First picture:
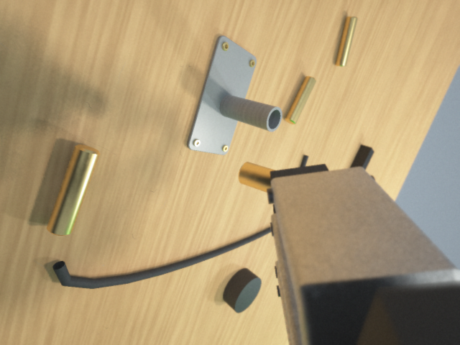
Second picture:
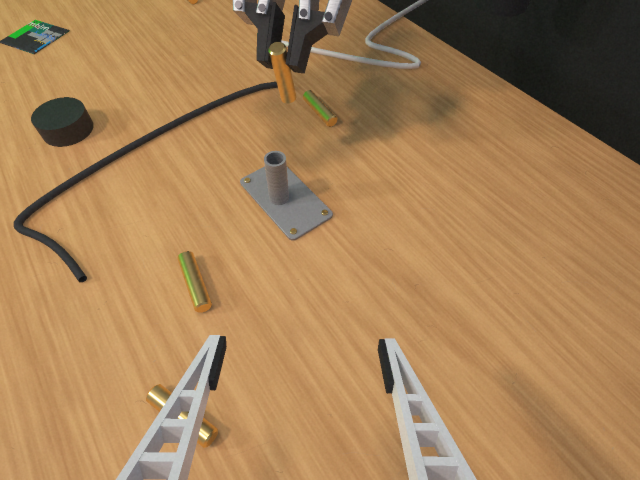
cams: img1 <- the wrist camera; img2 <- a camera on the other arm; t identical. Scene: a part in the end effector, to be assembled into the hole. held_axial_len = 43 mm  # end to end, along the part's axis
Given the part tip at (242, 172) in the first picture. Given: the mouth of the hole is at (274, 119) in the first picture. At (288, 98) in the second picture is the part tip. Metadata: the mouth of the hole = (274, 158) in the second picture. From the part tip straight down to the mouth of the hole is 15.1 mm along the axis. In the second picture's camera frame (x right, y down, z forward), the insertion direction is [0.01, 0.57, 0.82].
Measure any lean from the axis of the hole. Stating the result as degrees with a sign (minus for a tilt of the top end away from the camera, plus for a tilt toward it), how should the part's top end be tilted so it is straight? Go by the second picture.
-10.2°
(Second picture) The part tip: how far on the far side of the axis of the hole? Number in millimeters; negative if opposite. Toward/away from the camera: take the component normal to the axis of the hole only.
42.8
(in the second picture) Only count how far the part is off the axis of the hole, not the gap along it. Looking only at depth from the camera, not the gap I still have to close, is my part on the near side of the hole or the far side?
It's on the far side.
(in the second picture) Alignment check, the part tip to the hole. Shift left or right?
Left
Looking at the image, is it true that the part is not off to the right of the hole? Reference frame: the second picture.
No
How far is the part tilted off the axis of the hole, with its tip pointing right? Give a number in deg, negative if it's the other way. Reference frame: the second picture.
7.5
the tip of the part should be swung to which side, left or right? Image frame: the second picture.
left
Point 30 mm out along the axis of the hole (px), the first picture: (320, 132)
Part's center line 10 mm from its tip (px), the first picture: (261, 178)
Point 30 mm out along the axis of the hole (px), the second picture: (270, 122)
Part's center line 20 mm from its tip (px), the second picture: (283, 76)
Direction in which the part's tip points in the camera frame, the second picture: [0.12, 0.40, 0.91]
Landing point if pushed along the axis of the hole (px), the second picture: (290, 116)
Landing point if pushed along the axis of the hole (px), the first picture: (221, 161)
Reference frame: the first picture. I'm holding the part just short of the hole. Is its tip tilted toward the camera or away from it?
Toward the camera.
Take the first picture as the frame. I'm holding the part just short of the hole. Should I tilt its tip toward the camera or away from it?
Away from the camera.
